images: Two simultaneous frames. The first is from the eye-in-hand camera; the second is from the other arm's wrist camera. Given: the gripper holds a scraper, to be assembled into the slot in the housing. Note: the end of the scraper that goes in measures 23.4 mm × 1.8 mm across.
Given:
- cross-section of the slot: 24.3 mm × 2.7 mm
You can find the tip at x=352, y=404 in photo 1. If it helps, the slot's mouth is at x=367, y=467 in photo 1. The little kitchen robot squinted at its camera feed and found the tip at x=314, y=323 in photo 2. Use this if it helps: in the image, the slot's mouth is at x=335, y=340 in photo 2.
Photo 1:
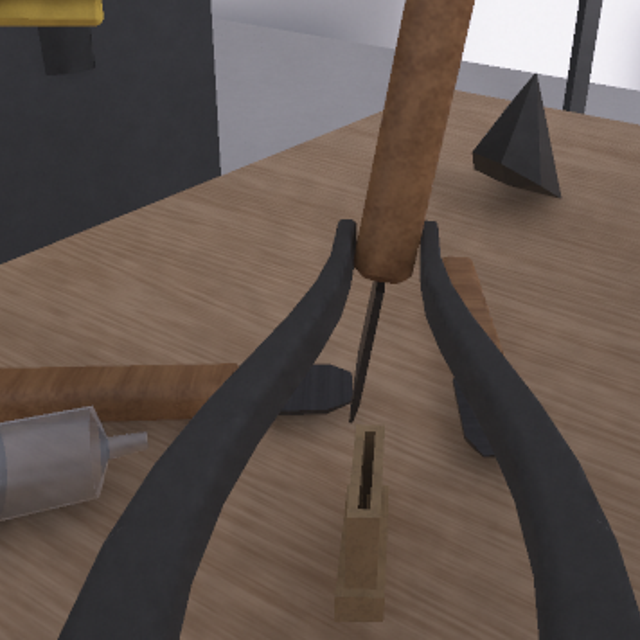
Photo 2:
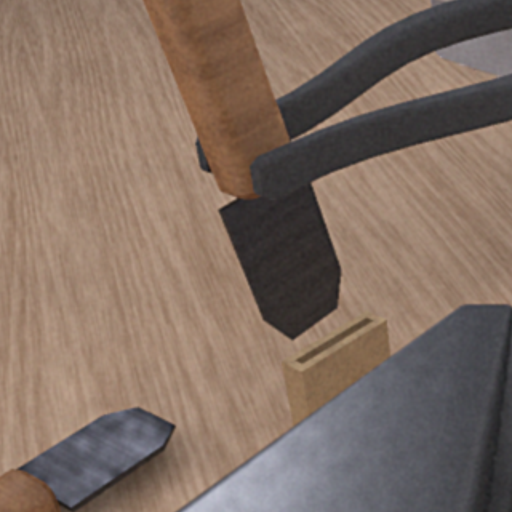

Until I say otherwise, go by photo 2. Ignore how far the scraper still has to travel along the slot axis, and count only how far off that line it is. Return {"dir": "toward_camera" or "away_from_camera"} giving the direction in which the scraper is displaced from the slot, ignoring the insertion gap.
{"dir": "toward_camera"}
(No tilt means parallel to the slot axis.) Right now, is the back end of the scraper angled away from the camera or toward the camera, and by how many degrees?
Away from the camera, 3 degrees
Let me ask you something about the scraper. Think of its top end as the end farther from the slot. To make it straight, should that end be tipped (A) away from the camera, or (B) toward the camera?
B
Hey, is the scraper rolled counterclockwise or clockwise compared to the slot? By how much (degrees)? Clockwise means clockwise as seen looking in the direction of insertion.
0 degrees
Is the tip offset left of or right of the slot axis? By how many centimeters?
0.4 cm left
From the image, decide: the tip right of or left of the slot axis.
left
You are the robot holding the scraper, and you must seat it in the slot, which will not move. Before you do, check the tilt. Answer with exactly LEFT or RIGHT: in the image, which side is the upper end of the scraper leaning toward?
LEFT
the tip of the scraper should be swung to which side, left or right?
left
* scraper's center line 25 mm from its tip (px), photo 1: x=372, y=312
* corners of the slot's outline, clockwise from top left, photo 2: x=294, y=360, x=366, y=317, x=373, y=320, x=302, y=364
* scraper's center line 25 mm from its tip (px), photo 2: x=278, y=229
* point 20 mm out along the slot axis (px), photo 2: x=324, y=268
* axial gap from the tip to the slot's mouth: 1.1 cm
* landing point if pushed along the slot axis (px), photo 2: x=320, y=362
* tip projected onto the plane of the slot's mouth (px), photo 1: x=351, y=439
